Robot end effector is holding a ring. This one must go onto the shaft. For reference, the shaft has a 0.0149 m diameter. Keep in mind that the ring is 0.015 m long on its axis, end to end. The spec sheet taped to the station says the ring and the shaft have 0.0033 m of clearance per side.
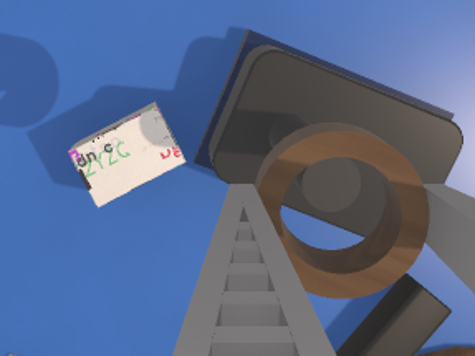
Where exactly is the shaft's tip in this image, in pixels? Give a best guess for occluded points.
[331, 183]

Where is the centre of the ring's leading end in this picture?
[330, 198]

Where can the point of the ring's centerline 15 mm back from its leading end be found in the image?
[340, 215]

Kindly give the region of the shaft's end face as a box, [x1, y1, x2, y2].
[301, 154, 361, 211]

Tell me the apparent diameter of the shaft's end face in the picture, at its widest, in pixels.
60 px

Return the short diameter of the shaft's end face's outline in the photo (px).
56 px

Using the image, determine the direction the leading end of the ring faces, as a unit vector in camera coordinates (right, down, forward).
[0.12, -0.10, 0.99]

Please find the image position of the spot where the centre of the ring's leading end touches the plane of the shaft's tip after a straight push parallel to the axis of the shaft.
[300, 159]

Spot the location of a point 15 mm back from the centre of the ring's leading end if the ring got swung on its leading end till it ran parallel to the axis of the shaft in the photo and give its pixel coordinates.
[349, 222]

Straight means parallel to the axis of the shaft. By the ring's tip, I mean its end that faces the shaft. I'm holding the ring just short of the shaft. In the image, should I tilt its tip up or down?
Up

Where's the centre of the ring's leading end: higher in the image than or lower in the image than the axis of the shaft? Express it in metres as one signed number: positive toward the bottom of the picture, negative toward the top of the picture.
-0.0061

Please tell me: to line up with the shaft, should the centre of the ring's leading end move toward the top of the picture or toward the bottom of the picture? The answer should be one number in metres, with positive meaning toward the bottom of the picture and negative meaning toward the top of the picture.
+0.0061
